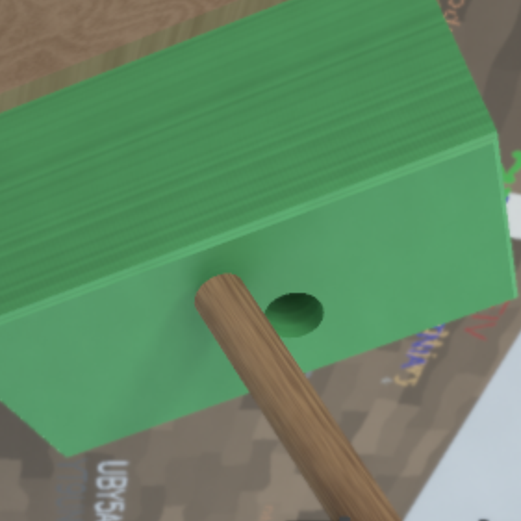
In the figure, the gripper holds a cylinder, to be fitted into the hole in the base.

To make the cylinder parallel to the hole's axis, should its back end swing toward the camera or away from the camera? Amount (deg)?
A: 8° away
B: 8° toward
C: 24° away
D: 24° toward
B

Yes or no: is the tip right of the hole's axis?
No

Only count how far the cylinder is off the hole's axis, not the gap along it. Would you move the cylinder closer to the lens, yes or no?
No

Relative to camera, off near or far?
Near

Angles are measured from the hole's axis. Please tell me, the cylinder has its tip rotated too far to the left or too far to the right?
Too far to the left.

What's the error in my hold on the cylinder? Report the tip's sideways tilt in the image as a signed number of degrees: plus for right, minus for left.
-18°

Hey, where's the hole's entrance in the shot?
(294, 315)

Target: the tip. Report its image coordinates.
(219, 294)

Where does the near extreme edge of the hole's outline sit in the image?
(289, 293)

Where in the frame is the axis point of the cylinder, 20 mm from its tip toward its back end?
(296, 413)

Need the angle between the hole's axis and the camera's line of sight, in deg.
46°

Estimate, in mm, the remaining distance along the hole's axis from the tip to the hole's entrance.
1 mm

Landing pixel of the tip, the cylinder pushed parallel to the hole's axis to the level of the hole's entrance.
(217, 287)

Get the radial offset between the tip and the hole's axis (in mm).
12 mm
